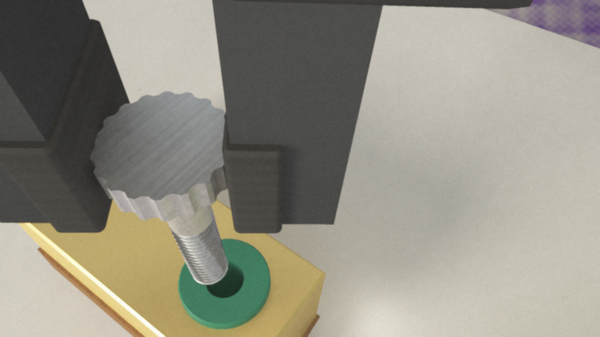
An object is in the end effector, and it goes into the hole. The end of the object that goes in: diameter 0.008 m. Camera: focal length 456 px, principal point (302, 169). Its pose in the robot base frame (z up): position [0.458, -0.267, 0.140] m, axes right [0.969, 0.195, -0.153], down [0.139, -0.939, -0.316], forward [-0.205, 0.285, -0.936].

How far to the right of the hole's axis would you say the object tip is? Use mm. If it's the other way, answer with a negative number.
-2

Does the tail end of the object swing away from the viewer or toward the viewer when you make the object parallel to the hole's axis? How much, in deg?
Toward, 1°

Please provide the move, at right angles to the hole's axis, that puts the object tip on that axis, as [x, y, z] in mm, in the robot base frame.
[2.4, 0.6, -0.6]

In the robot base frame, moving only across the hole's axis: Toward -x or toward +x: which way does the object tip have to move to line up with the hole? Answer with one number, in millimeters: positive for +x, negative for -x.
2

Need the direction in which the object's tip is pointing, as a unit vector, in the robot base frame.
[-0.10, -0.32, -0.94]
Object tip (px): (209, 267)
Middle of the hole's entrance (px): (224, 279)
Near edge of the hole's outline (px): (229, 297)
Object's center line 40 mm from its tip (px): (166, 151)
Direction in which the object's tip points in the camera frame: [-0.01, 0.59, 0.81]
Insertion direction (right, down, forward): [-0.05, 0.58, 0.82]
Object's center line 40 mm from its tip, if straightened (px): (176, 154)
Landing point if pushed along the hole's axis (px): (213, 279)
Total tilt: 2°
